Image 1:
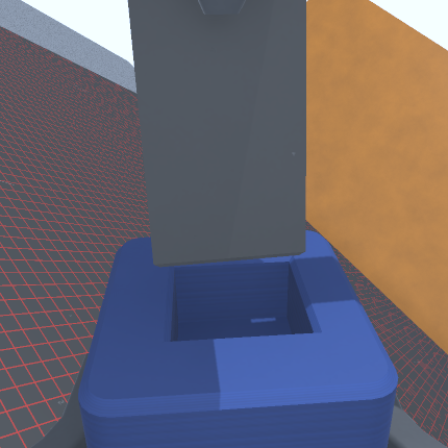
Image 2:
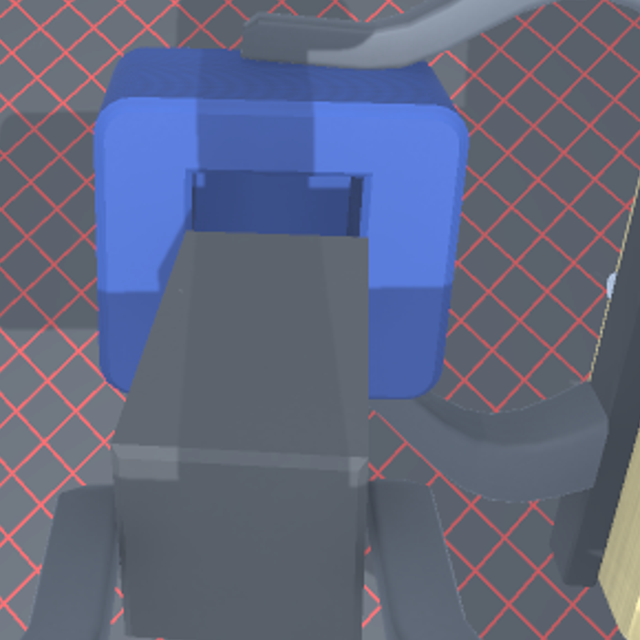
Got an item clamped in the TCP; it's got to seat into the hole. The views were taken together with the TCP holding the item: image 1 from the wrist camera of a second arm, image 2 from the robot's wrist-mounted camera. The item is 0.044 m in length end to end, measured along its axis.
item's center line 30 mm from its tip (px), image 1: (214, 49)
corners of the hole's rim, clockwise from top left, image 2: (192, 176), (364, 180), (352, 329), (190, 326)
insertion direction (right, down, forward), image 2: [-0.02, -0.38, 0.92]
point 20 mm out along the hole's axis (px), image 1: (235, 187)
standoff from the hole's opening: 11.2 mm
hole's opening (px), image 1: (236, 292)

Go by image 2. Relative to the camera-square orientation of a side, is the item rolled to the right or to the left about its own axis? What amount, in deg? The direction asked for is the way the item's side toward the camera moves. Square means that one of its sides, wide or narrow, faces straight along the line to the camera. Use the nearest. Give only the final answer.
left, 8°

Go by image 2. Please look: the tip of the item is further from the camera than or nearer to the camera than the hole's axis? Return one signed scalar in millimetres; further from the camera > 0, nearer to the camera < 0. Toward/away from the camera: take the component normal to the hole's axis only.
2.1

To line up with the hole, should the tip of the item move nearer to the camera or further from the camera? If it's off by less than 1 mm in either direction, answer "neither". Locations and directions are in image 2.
nearer
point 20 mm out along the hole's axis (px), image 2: (281, 330)
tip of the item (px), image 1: (223, 236)

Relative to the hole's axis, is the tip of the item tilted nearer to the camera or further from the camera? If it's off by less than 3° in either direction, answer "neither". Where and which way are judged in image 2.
neither

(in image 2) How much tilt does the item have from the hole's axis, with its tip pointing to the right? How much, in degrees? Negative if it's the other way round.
7

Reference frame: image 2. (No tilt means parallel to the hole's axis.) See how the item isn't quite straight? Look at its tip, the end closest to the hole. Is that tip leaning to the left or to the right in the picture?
Right
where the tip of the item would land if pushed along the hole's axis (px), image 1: (224, 292)

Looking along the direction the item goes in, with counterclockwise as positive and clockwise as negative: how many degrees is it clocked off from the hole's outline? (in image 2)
2°

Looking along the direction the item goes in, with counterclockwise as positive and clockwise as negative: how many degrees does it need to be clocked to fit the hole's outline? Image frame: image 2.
-2°
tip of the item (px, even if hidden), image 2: (277, 310)
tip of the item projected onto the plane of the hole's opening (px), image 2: (274, 269)
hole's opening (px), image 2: (275, 255)
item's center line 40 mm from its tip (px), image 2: (243, 529)

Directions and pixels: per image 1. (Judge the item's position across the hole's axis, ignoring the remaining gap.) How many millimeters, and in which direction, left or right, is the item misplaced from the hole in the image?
2.2 mm, left

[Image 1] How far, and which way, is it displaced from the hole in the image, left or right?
2.2 mm left

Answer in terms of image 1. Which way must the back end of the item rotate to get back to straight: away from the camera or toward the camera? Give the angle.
Toward the camera, 7°

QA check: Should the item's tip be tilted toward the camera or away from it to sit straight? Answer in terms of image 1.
The tip should be tilted 7° away from the camera.
